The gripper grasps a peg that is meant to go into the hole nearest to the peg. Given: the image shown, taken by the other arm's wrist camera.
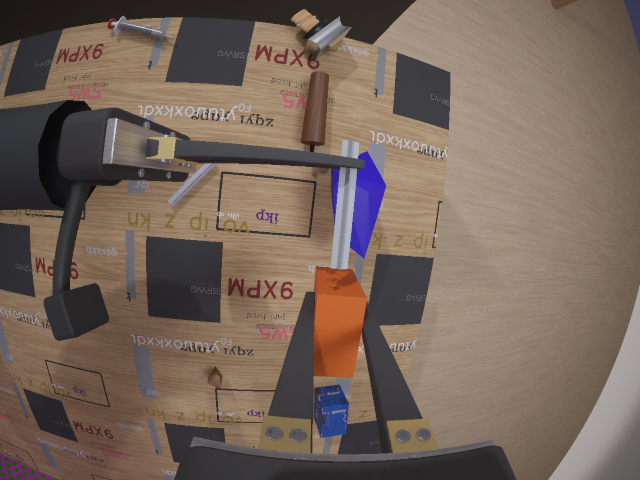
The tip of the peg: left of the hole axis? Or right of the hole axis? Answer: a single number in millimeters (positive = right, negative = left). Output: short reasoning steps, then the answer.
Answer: Tip at x=338, y=268, hole at x=334, y=287
Gap along the axis ≈ 11.6 mm
Pushed straight in, it lands at x=335, y=288
Its miss has a component of 1.7 px right
Scale that way ≈ 1.76 px/mm
Offset = 1.7 / 1.76 = 1.0 mm
=> +1.0
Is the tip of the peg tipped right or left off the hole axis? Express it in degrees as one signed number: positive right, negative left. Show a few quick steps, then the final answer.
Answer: Tip at x=338, y=268
50 mm back along its center line: x=347, y=178
If it were straight, that would be at x=348, y=177
The difference has a component of 1.5 px left
At about 1.85 px/mm, that's 1.5 / 1.85 = 0.8 mm
Its tail end leans asin(0.8 / 50) = 1° that way, so its tip points right
=> +1
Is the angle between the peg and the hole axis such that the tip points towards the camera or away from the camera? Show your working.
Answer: If it were straight, the peg would be seen about 76° from end-on
It's seen about 79° from end-on
Its tail end leans 79 - 76 = 3° away from the camera, so its tip points towards the camera
=> towards
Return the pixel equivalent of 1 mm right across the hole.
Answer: 1.8
